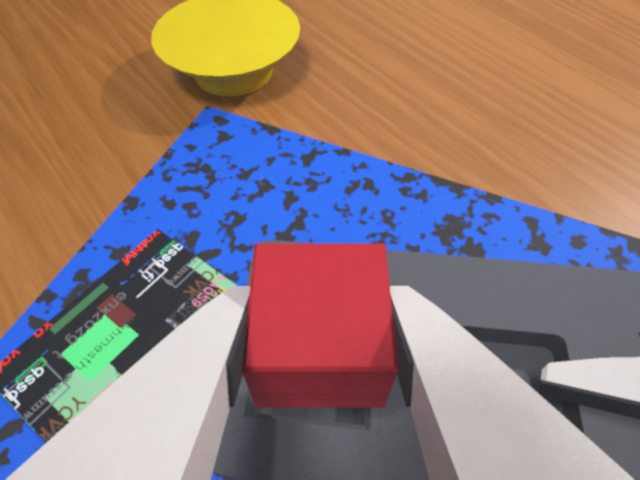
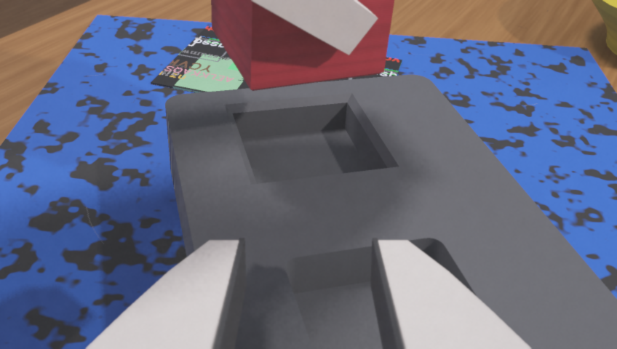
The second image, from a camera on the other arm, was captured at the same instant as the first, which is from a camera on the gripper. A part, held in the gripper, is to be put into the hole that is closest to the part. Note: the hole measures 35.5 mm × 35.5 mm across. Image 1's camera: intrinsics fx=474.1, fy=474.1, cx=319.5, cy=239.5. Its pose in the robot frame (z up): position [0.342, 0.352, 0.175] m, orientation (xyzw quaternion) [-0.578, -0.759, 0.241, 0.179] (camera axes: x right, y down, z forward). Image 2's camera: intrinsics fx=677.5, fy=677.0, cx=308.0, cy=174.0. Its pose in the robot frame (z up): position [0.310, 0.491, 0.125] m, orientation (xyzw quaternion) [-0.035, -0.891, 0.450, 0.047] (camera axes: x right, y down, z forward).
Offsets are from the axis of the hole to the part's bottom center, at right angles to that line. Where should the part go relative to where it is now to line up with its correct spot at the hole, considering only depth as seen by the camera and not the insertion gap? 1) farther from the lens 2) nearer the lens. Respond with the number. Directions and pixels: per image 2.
1

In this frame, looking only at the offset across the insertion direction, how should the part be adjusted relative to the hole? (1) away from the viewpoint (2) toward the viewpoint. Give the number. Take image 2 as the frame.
1

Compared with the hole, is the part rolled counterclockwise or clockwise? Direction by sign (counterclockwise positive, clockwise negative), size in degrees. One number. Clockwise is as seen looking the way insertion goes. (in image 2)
6

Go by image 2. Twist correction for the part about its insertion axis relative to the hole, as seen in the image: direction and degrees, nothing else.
clockwise 6°

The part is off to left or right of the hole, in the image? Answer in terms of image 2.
Left

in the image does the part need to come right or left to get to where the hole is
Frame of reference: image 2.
right

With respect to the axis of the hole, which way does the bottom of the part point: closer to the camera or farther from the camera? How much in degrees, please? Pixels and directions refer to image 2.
0°

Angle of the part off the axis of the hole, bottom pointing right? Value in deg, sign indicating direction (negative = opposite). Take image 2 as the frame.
-1

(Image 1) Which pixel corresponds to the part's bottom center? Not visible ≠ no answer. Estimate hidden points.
(319, 347)

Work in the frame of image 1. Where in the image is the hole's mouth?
(313, 362)

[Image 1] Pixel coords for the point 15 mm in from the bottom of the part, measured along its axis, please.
(319, 324)

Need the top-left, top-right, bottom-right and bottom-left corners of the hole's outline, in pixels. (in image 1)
(269, 309), (369, 318), (363, 423), (250, 410)

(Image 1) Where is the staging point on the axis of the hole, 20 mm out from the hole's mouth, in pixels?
(312, 338)

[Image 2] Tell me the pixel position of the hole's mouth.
(306, 133)

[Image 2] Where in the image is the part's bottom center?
(294, 52)

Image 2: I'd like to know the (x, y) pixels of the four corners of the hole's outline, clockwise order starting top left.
(232, 107), (347, 96), (389, 163), (257, 178)

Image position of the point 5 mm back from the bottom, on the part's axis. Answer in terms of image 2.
(295, 33)

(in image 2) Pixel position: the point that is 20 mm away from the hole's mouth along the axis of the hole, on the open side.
(310, 69)

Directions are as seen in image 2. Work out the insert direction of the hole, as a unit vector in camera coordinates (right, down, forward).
[-0.05, 0.81, 0.59]

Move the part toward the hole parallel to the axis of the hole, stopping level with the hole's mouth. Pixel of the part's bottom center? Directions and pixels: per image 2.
(290, 141)

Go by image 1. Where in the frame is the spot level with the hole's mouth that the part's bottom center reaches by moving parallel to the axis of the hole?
(320, 379)
